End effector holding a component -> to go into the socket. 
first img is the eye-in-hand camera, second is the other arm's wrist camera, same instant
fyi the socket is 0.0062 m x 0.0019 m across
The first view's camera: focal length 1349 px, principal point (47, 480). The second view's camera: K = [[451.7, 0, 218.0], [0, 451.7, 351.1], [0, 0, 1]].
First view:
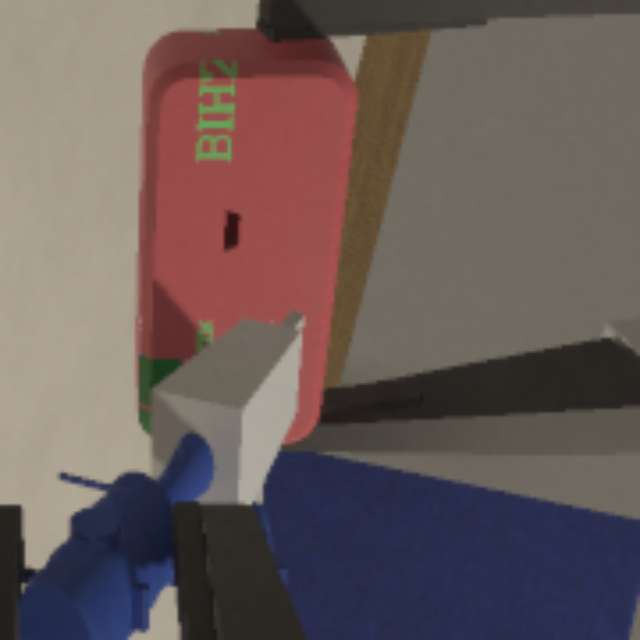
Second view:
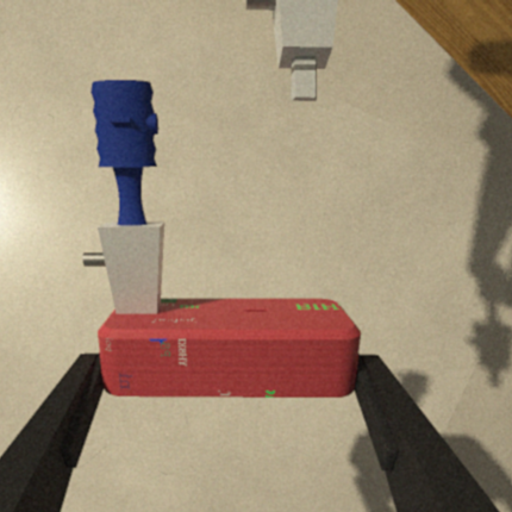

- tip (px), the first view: (297, 331)
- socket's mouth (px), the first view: (231, 230)
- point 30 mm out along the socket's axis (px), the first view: (254, 332)
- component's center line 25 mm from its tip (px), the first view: (212, 441)
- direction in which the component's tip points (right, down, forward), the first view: [0.46, -0.50, 0.73]
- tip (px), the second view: (304, 99)
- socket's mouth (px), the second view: (255, 310)
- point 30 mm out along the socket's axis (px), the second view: (259, 181)
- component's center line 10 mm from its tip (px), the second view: (304, 52)
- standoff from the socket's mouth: 45.8 mm
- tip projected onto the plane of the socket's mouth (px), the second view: (291, 313)
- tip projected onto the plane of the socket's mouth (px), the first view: (252, 172)

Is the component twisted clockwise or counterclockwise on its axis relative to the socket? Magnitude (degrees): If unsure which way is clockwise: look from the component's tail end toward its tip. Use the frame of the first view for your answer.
2° counterclockwise

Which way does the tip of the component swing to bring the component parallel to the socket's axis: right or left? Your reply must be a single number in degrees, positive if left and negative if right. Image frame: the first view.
25

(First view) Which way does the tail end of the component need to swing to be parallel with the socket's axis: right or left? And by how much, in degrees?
25° right

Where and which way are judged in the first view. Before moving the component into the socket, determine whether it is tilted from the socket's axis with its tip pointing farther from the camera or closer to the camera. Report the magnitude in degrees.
9° farther

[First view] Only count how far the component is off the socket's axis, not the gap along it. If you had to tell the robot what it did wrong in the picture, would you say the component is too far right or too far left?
I'd say it's too far right.

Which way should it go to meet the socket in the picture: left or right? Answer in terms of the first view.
Left

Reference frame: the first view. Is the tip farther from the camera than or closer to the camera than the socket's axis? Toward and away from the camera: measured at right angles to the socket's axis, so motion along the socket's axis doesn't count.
closer

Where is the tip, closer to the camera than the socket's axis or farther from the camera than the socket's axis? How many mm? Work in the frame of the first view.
7.6 mm closer
